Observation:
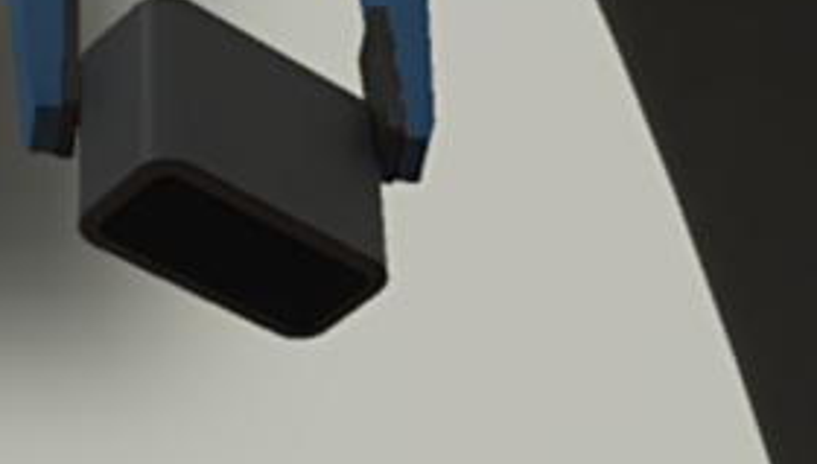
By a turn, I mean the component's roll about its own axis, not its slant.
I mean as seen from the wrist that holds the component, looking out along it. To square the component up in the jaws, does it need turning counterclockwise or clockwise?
clockwise
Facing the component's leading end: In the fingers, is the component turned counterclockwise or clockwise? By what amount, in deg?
31.1 deg clockwise
